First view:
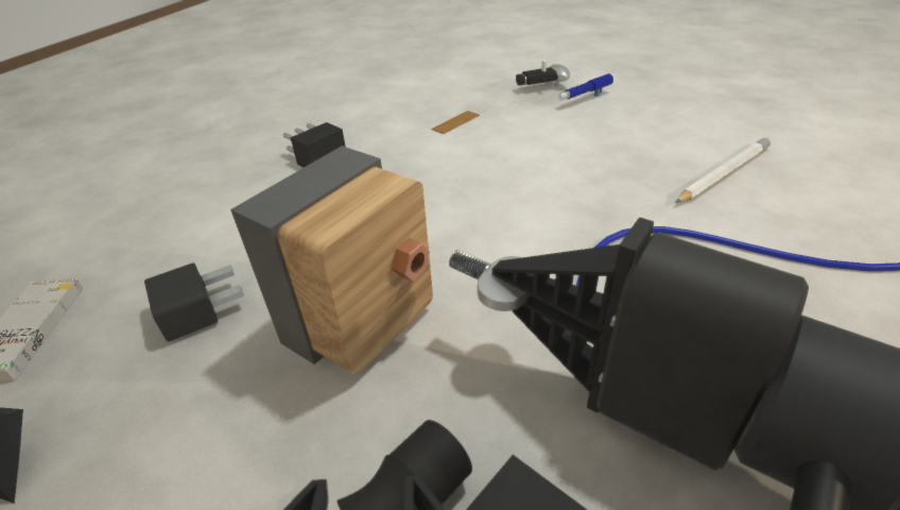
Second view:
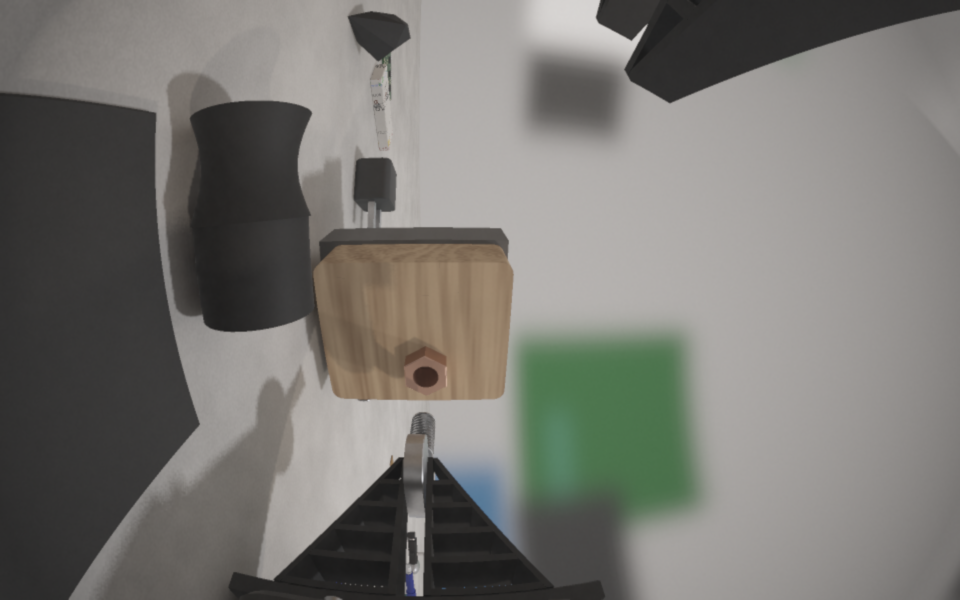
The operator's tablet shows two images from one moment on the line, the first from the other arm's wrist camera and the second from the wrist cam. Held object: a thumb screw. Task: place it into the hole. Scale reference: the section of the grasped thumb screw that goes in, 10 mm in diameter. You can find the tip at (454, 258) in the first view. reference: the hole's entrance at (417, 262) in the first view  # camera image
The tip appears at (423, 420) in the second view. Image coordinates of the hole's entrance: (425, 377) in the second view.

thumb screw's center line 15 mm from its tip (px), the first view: (479, 269)
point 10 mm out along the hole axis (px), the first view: (434, 269)
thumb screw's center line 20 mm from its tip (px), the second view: (420, 455)
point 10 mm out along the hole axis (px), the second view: (424, 391)
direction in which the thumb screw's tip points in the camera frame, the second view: [-0.04, -0.40, 0.92]
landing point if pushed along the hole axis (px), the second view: (424, 401)
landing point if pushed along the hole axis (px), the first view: (433, 250)
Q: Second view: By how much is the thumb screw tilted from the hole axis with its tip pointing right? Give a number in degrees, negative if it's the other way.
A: +2
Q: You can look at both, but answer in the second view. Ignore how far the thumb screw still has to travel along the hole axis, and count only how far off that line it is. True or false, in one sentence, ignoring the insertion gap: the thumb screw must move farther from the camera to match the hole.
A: False, it must not move farther from the camera.
